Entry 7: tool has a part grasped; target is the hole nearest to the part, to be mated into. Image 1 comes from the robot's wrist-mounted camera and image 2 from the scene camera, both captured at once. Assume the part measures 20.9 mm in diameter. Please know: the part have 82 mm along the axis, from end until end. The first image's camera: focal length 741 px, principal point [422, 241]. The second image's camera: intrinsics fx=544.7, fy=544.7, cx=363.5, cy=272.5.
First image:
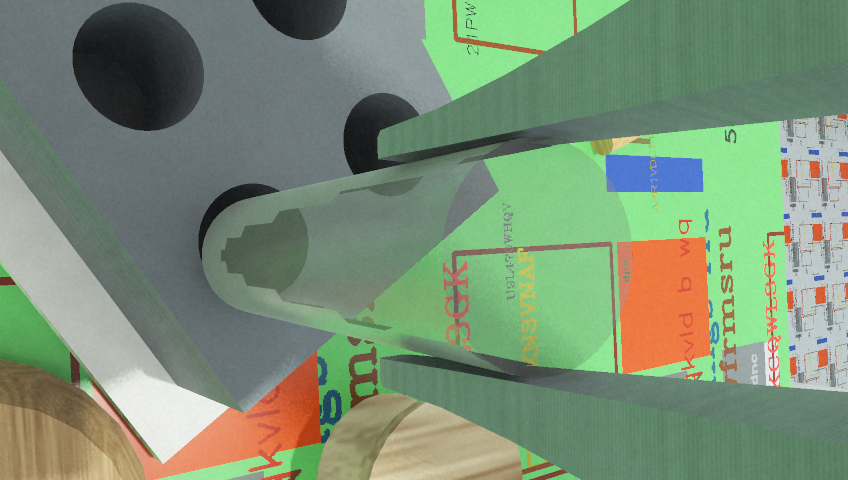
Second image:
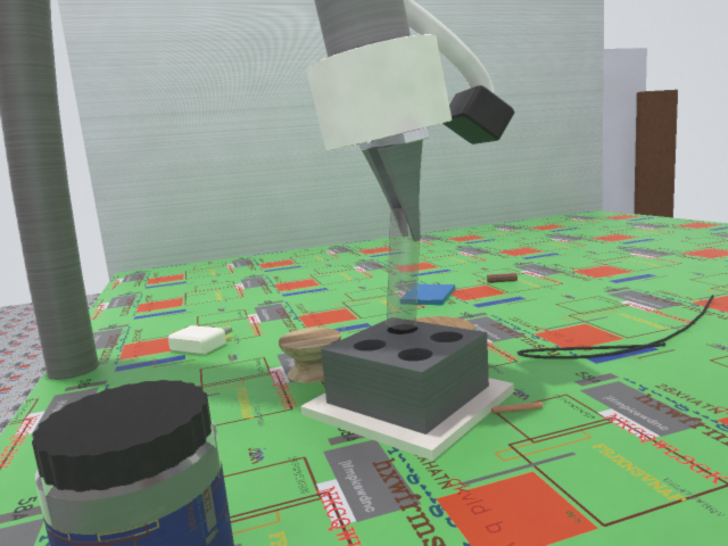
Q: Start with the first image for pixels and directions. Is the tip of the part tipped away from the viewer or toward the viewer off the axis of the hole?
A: Away

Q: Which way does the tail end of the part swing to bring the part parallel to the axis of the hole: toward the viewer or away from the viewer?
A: Away

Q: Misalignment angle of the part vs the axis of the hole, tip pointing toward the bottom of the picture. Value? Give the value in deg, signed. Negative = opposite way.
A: 0

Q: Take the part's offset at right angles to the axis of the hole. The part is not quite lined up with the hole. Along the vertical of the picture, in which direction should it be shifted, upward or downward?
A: Upward
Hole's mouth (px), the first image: [255, 241]
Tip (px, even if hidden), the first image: [258, 255]
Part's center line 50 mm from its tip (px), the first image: [381, 256]
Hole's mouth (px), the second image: [402, 329]
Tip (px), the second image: [401, 326]
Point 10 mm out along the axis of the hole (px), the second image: [401, 315]
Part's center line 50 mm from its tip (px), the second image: [403, 255]
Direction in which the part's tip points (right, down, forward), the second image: [-0.03, 0.98, 0.17]
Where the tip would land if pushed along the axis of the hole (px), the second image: [401, 328]
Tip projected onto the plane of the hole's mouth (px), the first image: [255, 255]

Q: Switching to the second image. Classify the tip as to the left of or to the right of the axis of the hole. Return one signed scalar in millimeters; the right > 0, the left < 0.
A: -0.7

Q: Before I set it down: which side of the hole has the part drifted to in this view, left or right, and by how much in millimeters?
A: Left, 0.7 millimeters

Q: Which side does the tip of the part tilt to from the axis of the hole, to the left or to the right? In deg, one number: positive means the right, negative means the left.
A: -6
